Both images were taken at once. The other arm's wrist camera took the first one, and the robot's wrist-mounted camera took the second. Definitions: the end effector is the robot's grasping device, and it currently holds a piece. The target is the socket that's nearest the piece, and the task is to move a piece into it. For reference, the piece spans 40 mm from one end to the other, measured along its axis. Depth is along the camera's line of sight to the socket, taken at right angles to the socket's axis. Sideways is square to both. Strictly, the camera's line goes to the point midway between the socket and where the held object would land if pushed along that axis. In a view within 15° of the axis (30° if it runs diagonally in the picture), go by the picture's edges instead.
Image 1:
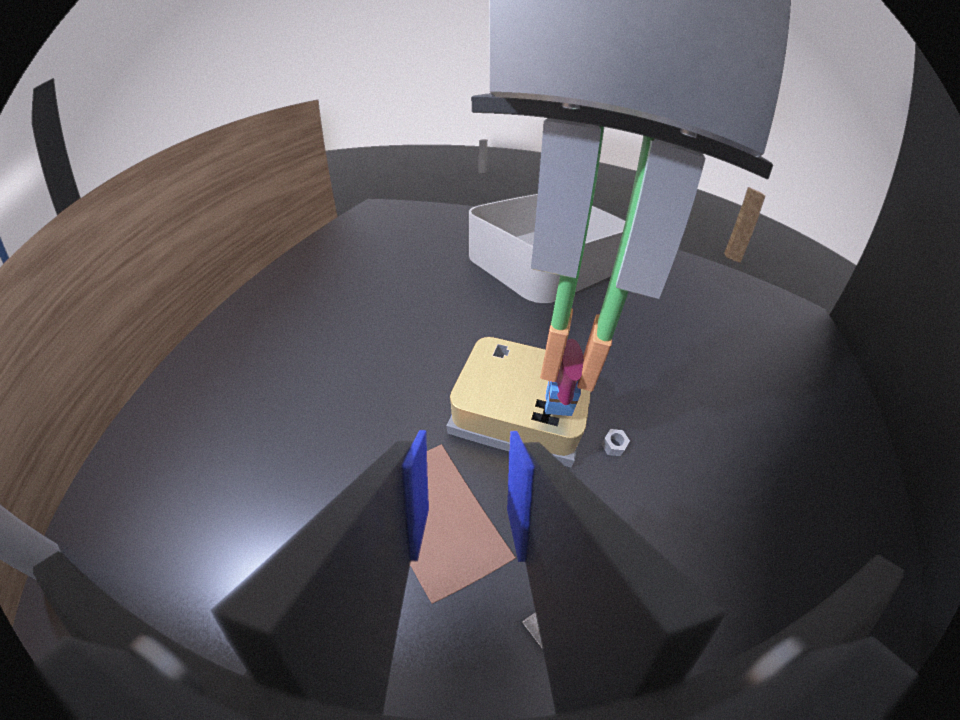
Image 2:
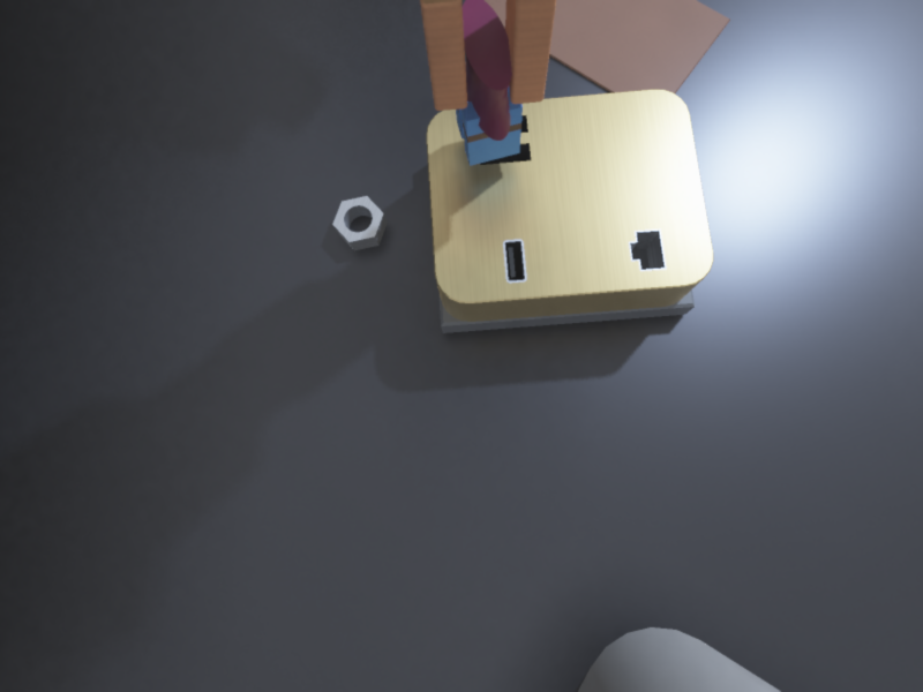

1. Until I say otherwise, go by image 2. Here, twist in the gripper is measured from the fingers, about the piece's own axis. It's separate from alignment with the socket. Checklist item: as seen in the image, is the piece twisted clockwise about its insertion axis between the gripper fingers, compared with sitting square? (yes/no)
No

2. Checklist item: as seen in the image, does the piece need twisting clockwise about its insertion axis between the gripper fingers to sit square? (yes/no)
Yes

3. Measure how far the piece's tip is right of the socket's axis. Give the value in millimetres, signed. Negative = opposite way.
-4.9

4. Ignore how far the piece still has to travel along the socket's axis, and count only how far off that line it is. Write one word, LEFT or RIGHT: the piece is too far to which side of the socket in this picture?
LEFT

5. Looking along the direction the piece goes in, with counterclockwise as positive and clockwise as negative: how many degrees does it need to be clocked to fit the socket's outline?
-11°

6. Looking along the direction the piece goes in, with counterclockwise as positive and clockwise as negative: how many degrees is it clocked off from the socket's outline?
11°

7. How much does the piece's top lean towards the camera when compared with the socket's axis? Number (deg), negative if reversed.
-2

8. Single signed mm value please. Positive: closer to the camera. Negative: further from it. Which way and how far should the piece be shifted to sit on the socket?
-3.6

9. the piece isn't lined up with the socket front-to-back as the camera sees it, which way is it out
forward, toward the camera

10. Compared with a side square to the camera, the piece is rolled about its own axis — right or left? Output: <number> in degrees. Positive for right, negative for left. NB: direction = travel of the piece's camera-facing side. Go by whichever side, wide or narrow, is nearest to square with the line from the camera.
14
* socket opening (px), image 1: (547, 412)
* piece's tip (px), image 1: (558, 404)
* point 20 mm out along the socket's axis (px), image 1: (553, 391)
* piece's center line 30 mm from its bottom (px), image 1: (569, 371)
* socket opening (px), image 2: (503, 139)
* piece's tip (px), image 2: (487, 138)
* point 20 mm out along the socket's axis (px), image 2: (505, 101)
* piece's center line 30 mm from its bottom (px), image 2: (486, 70)
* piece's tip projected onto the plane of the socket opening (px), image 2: (487, 149)
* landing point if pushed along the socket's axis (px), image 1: (556, 410)

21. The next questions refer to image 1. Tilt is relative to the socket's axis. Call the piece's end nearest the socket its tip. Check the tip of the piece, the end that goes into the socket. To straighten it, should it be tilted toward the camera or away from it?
Toward the camera

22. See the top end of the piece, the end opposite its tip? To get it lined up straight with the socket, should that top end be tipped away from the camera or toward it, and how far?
Away from the camera, 2 degrees.
